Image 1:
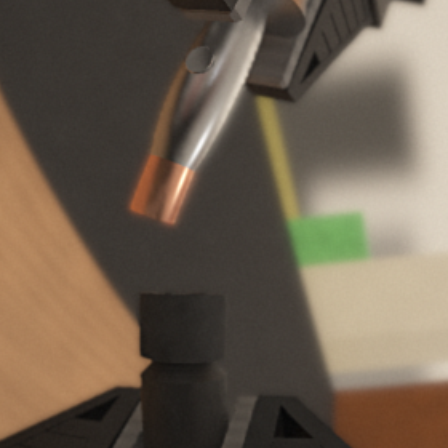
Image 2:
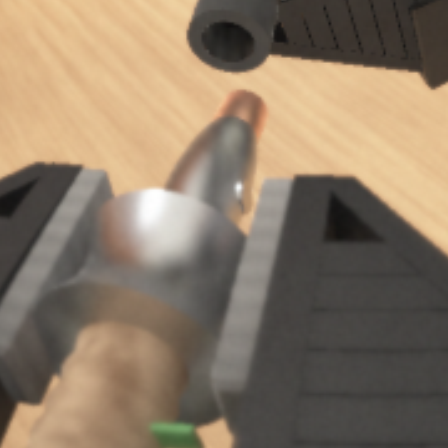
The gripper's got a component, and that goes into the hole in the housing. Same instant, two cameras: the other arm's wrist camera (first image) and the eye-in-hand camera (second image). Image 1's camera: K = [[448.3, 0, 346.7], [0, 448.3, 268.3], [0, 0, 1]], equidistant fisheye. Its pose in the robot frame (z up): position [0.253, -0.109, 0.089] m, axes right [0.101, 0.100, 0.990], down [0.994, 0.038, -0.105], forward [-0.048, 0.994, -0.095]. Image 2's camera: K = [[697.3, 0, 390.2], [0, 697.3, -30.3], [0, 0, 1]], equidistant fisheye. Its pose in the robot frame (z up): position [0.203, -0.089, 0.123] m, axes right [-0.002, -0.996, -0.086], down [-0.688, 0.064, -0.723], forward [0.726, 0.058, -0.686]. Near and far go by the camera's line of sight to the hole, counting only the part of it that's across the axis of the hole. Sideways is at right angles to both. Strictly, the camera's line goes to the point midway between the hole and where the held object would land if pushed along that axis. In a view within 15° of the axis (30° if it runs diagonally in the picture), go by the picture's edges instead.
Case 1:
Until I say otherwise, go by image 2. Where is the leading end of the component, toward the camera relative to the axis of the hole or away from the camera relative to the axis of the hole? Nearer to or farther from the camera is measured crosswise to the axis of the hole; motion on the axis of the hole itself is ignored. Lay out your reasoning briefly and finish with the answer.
Image 2: tip at (244, 110), hole at (228, 42)
Image 1: tip at (151, 217), hole at (183, 293)
Let g be the gap along the axis, d the offset away from image 2's camera, and s the offset to the right in image 2
s ≈ 3.4 mm
In image 2 it looks 6.4 mm out along the axis: 0.7 g + 0.71 d - 0.02 s = 6.4
In image 1 it looks 7.6 mm out along the axis: 1.0 g + 0.02 d - 0.02 s = 7.6
Solving: g = 7.6 mm, d = 1.6 mm
So: Away

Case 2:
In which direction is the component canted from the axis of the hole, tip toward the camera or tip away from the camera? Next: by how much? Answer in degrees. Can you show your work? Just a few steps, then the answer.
If it were straight, the component would be seen about 49° from end-on
It's seen about 31° from end-on
Its tail end leans 49 - 31 = 18° toward the camera, so its tip points away from the camera
So: Away, 18°

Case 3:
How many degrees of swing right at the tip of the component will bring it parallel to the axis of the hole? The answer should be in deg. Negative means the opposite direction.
-7
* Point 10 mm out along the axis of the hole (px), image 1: (187, 198)
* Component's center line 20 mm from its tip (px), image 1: (226, 43)
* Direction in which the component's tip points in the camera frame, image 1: [-0.36, 0.93, 0.01]
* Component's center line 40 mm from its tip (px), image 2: (108, 420)
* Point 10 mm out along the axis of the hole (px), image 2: (210, 109)
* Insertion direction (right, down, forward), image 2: [0.01, -0.60, 0.80]
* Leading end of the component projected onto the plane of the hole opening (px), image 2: (255, 59)
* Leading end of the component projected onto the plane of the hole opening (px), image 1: (148, 292)
